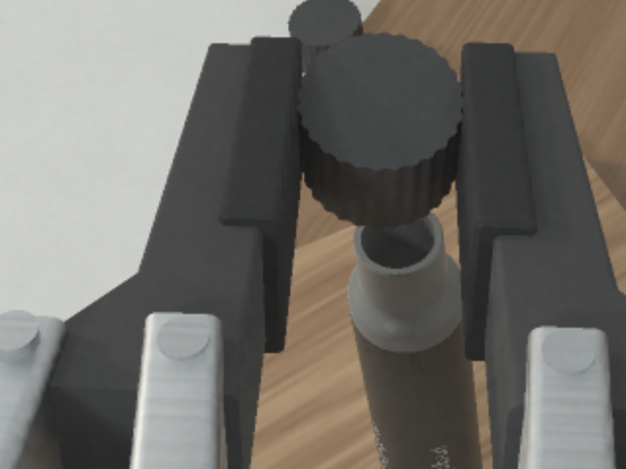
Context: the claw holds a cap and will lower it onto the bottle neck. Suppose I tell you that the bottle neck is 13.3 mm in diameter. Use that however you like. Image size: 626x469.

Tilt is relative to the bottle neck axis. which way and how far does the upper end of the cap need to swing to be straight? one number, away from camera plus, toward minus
+8°
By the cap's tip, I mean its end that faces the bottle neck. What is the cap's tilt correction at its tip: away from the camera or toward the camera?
The tip needs 8° toward the camera.
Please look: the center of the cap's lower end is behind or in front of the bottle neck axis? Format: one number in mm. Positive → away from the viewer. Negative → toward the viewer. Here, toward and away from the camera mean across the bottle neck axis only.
-10.2
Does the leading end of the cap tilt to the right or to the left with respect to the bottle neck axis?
left
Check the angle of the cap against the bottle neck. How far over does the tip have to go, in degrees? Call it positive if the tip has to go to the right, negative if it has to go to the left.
+6°
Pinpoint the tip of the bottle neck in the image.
(397, 236)
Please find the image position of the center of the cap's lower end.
(379, 158)
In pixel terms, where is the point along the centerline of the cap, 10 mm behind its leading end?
(380, 112)
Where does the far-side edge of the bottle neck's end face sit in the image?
(392, 200)
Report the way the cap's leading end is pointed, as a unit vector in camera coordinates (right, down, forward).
[0.01, 0.67, 0.74]
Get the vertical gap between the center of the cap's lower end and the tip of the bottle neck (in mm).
29.9
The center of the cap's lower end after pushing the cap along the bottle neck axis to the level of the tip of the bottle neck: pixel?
(400, 297)
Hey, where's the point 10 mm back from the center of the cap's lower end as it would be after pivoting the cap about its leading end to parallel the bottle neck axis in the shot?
(370, 104)
